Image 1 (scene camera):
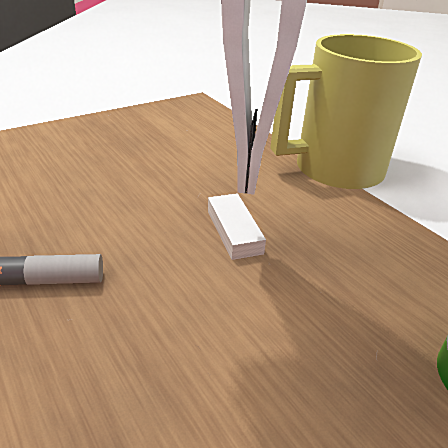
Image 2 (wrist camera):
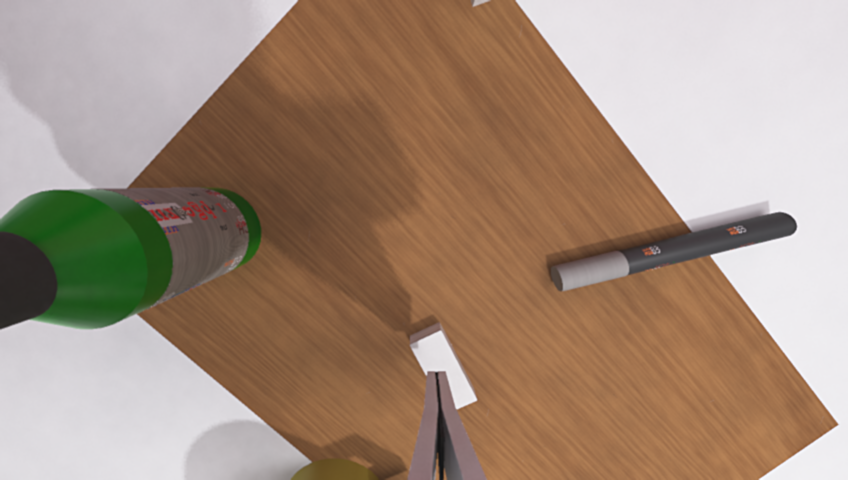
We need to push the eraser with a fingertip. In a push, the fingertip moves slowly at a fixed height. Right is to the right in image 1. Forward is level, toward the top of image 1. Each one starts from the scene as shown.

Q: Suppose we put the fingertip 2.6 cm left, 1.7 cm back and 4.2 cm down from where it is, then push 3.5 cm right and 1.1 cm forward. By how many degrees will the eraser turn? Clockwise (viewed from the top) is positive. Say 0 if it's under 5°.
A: -43

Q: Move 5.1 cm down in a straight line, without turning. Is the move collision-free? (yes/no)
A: no

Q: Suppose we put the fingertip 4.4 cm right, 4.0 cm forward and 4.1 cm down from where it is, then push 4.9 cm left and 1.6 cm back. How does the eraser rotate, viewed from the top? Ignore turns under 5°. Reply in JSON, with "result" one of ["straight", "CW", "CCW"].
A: {"result": "CCW"}

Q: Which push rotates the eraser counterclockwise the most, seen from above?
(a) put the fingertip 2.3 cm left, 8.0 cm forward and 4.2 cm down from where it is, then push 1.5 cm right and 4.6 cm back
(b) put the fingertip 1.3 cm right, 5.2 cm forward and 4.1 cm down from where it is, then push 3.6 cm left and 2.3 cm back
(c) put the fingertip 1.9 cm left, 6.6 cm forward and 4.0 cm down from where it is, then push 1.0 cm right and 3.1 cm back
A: (b)

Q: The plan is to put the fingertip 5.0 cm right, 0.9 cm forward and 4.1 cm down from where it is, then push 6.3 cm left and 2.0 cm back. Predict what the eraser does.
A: It slides, and turns clockwise by about 50° (seen from above).

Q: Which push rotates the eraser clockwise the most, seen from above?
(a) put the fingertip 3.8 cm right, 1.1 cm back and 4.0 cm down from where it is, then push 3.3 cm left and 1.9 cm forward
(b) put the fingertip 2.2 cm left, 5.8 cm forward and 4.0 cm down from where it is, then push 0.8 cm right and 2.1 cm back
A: (a)

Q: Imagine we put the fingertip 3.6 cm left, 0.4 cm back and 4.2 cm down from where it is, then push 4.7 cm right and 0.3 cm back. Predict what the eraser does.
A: It slides, and turns counterclockwise by about 45° (seen from above).

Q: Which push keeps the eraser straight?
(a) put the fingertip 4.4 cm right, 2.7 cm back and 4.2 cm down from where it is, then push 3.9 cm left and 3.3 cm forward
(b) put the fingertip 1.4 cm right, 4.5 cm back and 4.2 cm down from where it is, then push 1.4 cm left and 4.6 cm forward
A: (b)
